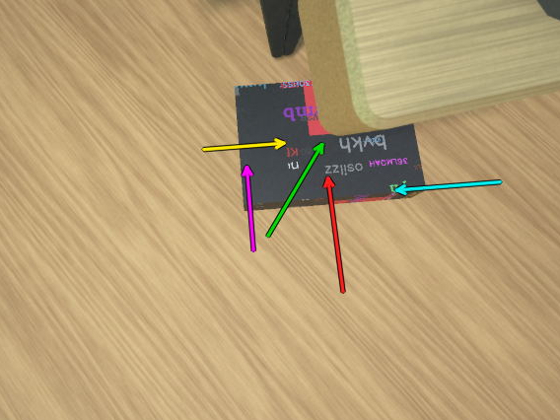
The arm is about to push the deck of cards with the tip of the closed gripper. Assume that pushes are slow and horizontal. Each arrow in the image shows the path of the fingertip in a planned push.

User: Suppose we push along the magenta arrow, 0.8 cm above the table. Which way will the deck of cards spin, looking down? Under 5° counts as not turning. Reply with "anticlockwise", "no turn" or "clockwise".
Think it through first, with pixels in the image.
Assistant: The push goes from (253, 250) to (246, 167).
In the image, it goes mostly up.
The center of mass is at (323, 142).
The push's line passes left of the center of mass.
Pushing up, left of the center of mass, turns it clockwise.
Answer: clockwise
